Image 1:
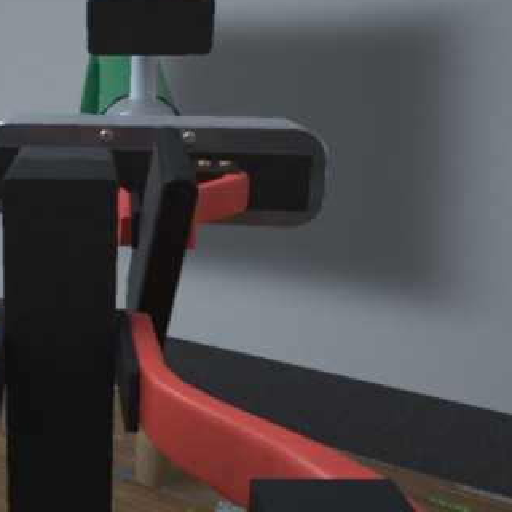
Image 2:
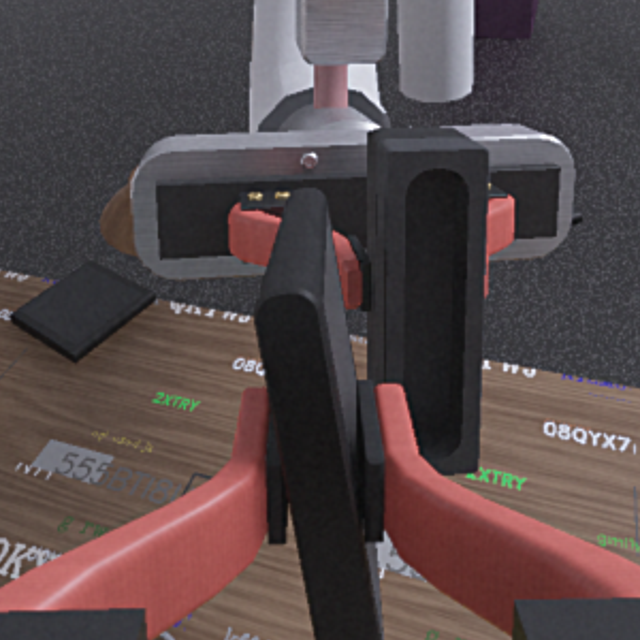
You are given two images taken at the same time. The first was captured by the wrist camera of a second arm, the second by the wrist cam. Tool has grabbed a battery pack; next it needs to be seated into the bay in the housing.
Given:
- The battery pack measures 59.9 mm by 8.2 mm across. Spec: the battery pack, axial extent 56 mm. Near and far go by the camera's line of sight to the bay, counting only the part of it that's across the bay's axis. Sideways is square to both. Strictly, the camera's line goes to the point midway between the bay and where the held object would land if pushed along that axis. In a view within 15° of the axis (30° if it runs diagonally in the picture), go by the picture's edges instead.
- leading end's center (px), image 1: (158, 295)
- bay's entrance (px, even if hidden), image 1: (65, 295)
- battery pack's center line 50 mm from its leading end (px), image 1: (153, 216)
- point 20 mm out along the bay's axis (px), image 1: (68, 259)
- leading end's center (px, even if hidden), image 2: (328, 330)
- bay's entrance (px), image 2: (434, 321)
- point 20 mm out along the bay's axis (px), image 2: (461, 369)
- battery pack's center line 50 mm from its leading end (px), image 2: (324, 487)
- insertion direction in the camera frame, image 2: [-0.08, -0.19, 0.98]
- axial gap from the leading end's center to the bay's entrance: 1.7 mm
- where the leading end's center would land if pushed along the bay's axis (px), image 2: (327, 326)
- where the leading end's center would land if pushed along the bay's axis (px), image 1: (159, 298)

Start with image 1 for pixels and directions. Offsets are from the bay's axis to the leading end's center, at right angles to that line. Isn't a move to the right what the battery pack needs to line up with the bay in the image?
No

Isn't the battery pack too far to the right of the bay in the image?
Yes

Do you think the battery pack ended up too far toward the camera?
No

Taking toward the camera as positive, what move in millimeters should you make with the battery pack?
2.5 mm

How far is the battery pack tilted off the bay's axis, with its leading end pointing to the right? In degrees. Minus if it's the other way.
-6

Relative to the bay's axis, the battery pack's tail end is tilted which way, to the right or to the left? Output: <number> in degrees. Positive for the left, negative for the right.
-6

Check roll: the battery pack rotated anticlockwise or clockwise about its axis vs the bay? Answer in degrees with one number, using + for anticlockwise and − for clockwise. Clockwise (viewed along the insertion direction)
+9

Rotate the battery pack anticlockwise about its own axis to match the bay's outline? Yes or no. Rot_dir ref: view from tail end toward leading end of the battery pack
no

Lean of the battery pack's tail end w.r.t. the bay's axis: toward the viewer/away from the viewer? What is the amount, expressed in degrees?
toward, 1 deg

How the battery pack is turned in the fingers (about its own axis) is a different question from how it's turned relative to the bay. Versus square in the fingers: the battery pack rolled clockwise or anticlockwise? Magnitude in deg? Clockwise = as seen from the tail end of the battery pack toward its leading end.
anticlockwise, 9 deg

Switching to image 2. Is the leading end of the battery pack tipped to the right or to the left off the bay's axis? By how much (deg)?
right, 5 deg

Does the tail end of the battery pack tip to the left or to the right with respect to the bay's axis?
left
